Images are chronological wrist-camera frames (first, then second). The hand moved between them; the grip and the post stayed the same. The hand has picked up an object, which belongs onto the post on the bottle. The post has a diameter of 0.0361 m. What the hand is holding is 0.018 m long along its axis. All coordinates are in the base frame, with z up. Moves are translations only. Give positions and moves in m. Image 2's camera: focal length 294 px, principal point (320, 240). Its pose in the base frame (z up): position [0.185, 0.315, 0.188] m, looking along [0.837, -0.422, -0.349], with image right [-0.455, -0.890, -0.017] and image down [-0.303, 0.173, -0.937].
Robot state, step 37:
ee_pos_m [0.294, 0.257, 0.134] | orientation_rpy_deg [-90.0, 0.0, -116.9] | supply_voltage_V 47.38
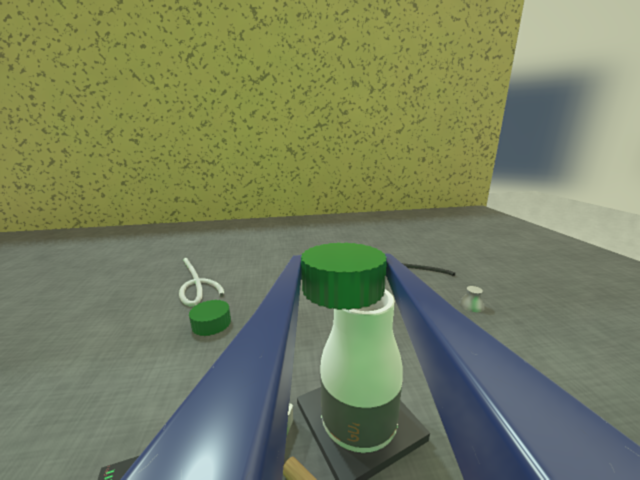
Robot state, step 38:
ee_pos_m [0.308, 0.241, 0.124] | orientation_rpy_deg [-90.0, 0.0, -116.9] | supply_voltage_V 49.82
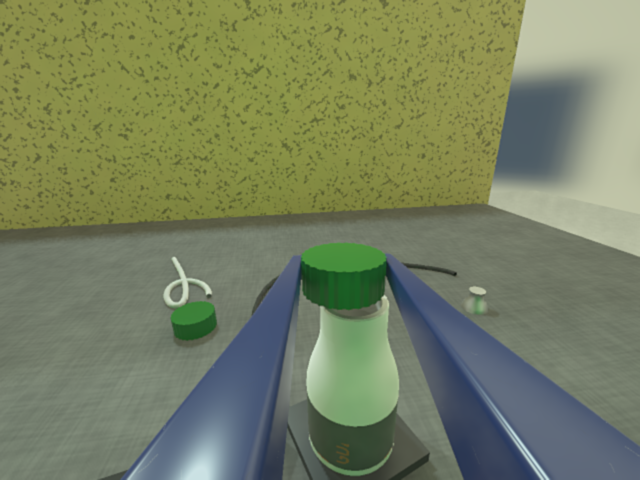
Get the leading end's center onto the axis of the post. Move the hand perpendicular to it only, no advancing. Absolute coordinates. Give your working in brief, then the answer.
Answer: Now at [0.308, 0.241, 0.124]
Move by [0.000, -0.007, 0.000]
x: 0.308 + 0.000 = 0.308
y: 0.241 - 0.007 = 0.234
z: 0.124 + 0.000 = 0.124
So: [0.308, 0.234, 0.124]
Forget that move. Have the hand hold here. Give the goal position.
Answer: [0.308, 0.241, 0.124]
